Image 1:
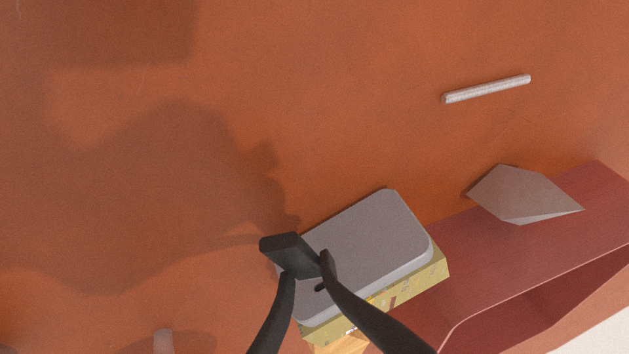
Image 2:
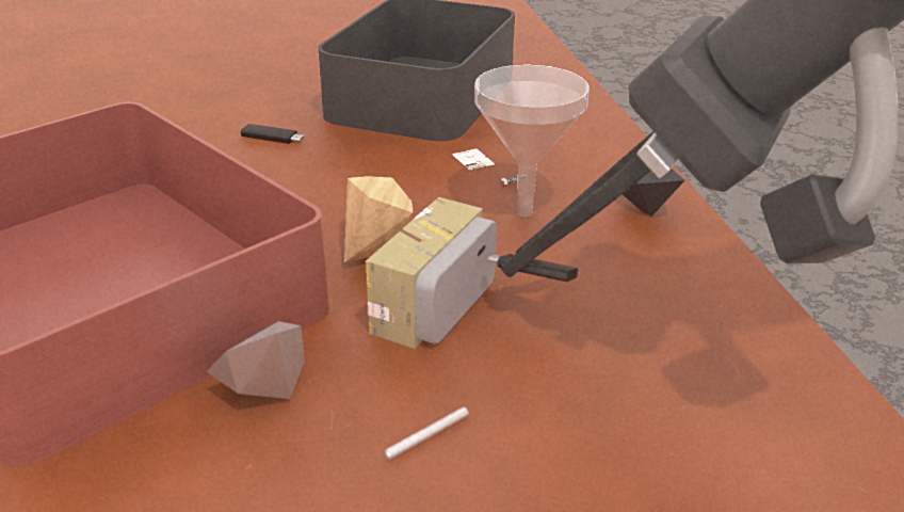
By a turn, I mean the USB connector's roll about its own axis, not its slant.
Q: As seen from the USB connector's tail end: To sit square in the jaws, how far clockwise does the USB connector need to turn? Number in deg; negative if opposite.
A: -17

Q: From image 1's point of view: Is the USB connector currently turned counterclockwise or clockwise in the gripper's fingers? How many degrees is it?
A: clockwise, 17 degrees

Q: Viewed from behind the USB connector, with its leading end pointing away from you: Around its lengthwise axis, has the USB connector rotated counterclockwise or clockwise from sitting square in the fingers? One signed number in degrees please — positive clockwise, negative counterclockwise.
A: 17

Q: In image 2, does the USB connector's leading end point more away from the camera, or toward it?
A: away

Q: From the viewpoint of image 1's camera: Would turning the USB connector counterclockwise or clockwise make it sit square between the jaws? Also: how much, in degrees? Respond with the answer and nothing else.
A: counterclockwise, 17 degrees
